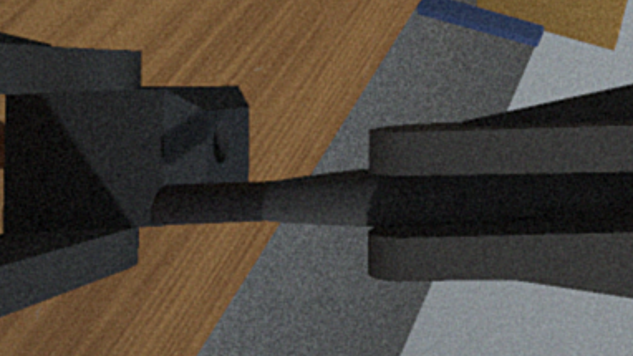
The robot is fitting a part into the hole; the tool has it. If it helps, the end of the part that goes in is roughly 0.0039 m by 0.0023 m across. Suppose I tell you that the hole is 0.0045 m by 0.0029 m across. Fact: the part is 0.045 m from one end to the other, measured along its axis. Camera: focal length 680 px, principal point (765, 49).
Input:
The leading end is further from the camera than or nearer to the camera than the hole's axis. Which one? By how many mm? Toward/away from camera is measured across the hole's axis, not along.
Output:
Nearer, 9.2 mm
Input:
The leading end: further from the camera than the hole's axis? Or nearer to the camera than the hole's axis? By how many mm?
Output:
Nearer, 9.2 mm
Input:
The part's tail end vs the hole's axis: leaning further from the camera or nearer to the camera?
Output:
Nearer
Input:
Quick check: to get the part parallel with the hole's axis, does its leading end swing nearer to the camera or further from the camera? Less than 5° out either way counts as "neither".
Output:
neither
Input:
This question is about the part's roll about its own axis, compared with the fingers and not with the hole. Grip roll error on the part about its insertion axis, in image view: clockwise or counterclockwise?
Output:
clockwise
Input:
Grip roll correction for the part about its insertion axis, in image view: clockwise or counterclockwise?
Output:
counterclockwise
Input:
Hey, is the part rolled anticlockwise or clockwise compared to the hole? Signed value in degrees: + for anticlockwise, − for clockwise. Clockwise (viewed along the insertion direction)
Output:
-26
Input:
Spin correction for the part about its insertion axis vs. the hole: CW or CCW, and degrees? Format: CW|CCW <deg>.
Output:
CCW 26
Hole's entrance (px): (221, 143)
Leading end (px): (160, 205)
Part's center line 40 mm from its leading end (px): (593, 187)
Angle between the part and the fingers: 3°
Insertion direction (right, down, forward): [-0.98, 0.00, -0.19]
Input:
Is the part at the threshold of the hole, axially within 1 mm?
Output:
Yes
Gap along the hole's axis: 0.2 mm
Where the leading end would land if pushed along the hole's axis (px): (157, 205)
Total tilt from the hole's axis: 3°
